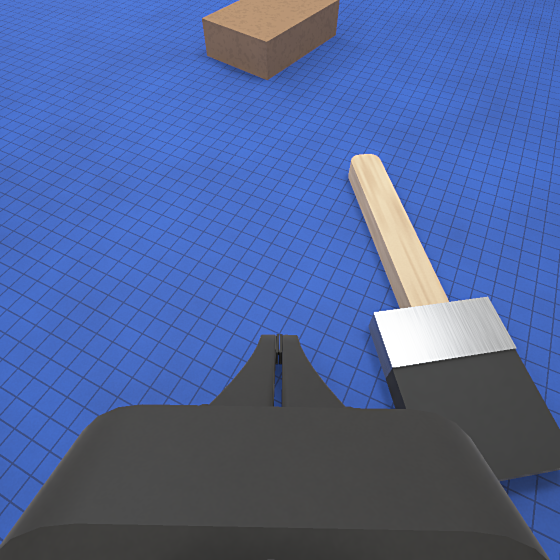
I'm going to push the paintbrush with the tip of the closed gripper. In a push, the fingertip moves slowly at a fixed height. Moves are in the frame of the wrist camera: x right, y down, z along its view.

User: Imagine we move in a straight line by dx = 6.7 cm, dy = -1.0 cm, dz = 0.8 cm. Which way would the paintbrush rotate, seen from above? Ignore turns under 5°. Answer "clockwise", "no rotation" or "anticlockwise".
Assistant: no rotation
